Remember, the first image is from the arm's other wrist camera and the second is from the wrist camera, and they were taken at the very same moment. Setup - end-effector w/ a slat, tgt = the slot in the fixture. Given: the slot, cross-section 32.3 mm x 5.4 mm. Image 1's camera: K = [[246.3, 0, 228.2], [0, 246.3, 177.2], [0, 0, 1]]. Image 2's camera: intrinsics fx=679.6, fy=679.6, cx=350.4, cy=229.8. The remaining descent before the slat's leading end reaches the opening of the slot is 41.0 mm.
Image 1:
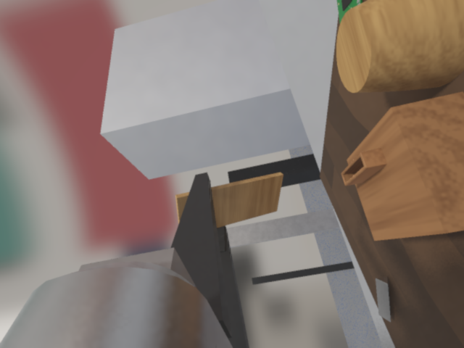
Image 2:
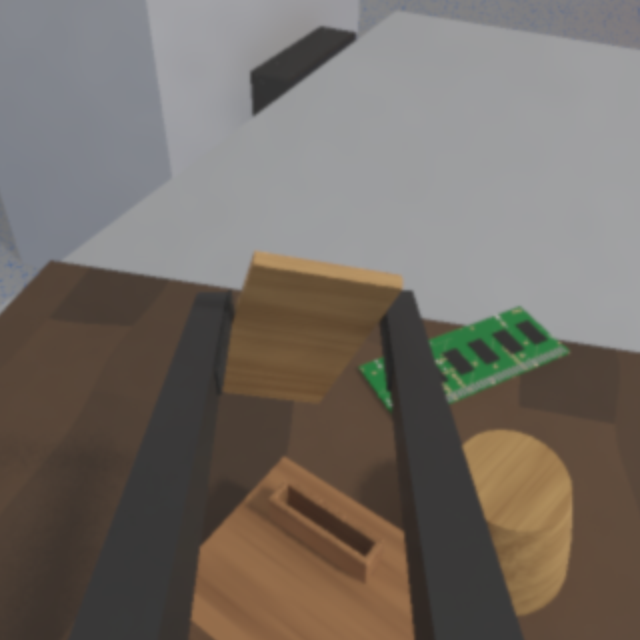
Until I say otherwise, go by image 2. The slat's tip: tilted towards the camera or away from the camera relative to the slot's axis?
away
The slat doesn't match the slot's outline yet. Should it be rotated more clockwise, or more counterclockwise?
It should be rotated more clockwise.
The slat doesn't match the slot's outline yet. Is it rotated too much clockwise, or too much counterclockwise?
It's rotated too much counterclockwise.
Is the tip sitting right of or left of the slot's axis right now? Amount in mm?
15.4 mm left
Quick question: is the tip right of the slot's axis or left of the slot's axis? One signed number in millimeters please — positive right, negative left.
-15.4
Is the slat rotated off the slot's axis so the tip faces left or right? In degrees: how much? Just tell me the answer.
13° left
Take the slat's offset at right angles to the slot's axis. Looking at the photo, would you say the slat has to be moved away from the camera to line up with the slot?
No
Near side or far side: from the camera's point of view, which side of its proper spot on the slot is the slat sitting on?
Far side
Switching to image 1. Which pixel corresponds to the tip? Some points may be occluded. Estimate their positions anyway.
(278, 192)
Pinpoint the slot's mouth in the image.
(351, 171)
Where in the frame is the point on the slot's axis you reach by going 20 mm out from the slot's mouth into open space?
(316, 178)
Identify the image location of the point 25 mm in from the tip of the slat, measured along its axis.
(245, 200)
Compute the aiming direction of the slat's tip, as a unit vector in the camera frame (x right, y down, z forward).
[0.92, -0.19, 0.34]
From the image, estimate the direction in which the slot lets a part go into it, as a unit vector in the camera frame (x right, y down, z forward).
[0.97, -0.20, -0.10]
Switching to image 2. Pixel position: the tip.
(265, 391)
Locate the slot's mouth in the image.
(324, 518)
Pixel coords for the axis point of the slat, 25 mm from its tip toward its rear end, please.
(284, 356)
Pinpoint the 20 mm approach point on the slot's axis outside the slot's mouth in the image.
(324, 477)
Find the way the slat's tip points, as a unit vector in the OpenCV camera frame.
[-0.28, 0.54, 0.79]
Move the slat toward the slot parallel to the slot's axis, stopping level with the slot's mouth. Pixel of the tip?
(272, 482)
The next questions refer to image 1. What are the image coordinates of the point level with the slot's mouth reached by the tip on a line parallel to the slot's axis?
(341, 180)
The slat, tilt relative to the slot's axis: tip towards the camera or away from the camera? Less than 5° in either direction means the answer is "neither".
away
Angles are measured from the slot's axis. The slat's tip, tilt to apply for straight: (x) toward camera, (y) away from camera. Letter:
x
